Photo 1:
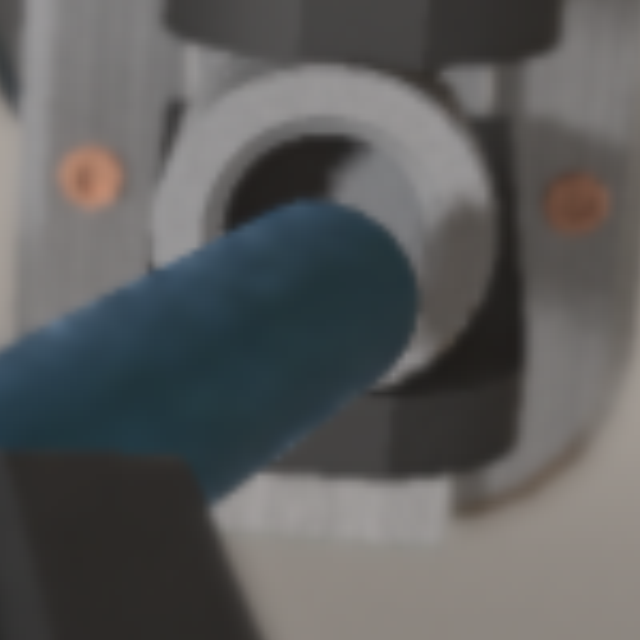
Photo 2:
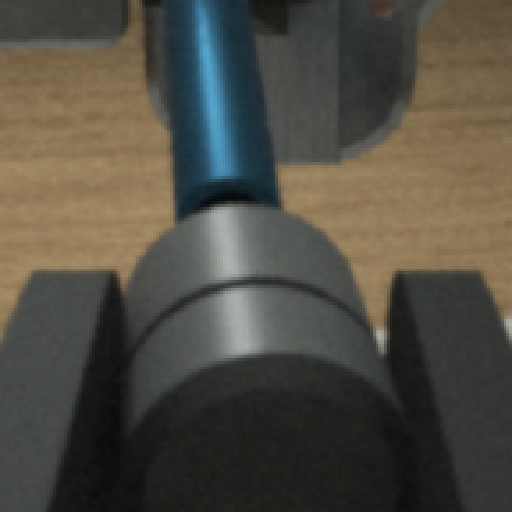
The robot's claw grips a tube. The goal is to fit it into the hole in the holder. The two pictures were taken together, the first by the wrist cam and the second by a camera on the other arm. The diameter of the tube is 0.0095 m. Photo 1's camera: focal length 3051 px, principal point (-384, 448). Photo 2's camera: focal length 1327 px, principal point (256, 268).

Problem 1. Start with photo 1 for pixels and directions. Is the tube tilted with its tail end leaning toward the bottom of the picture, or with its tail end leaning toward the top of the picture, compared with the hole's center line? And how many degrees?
0°
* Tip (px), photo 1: (317, 300)
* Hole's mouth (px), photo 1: (322, 234)
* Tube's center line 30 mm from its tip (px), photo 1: (119, 424)
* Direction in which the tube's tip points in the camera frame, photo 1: [0.46, -0.20, 0.87]
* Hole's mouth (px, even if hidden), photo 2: (240, 314)
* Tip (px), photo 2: (229, 222)
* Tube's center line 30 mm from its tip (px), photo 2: (210, 47)
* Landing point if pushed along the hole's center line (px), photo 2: (245, 312)
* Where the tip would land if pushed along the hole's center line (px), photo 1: (318, 240)
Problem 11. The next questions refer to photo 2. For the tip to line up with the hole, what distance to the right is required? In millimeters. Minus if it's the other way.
0
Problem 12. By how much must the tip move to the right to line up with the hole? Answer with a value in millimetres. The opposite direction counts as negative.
0
